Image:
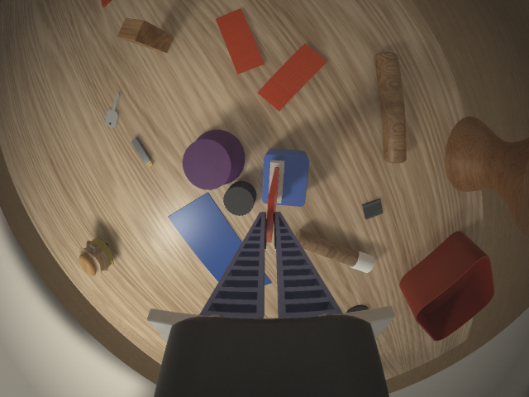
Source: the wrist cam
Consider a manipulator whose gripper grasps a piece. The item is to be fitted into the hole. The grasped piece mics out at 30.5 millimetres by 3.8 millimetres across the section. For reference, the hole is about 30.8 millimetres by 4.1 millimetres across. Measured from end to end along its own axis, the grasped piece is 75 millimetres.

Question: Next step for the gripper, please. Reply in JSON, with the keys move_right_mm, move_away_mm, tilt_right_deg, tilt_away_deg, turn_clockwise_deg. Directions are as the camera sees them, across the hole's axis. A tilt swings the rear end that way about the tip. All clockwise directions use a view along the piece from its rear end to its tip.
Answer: {"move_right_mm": 0.0, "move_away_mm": 0.2, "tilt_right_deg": 0, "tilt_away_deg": 0, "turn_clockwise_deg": 0}
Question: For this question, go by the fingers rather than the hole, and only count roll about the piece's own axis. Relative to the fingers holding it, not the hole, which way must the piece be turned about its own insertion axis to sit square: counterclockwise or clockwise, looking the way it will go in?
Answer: Counterclockwise
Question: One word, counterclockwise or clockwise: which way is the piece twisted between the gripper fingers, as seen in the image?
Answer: clockwise
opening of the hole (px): [276, 183]
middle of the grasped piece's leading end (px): [276, 183]
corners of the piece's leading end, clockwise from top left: [275, 167], [279, 167], [277, 198], [273, 198]
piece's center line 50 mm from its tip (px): [272, 204]
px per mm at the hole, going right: 1.1
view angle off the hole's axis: 17.9°
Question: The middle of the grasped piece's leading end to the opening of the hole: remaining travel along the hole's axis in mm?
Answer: Hard to tell from this far: probably 0 to 5 mm. A closer look would settle it.
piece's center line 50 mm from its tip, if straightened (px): [272, 204]
